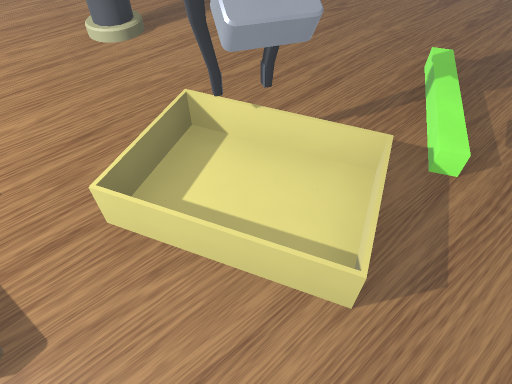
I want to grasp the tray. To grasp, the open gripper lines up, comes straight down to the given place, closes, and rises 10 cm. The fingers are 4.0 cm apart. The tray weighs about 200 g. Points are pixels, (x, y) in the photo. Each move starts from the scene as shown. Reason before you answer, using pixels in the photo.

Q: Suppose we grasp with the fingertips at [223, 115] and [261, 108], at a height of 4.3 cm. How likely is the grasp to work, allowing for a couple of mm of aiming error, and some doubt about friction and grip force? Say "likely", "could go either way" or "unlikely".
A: Way in: a finger hits the tray at [262, 106].
Answer: unlikely

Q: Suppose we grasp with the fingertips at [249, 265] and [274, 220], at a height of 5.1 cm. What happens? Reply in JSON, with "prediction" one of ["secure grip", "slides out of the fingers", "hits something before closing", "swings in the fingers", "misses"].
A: Way in: clear.
Between the pads: nothing. They close 0.5 cm short of it.
Answer: {"prediction": "misses"}

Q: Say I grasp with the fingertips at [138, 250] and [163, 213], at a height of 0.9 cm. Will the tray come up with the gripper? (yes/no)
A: Way in: clear.
The fingers overlap it by 3.8 cm from their tips.
Width at the pads: 0.3 cm
Once gripped, the pads press on it head-on.
Weight: about 200 g
Center of mass: [252, 184], 9.6 cm horizontally from the middle of where it's gripped
The pads can hold that.
Answer: yes

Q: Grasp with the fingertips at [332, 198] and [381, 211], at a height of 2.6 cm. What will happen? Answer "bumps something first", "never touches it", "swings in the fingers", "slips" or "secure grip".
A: Way in: clear.
The fingers overlap it by 2.0 cm from their tips.
Width at the pads: 0.3 cm
Once gripped, the pads press on it head-on.
Weight: about 200 g
Center of mass: [252, 184], 10.6 cm horizontally from the middle of where it's gripped
The pads can hold that.
Answer: secure grip

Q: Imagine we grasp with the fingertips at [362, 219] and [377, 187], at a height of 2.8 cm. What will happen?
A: Way in: a finger hits the tray at [386, 173].
Answer: A finger hits the tray on the way in.
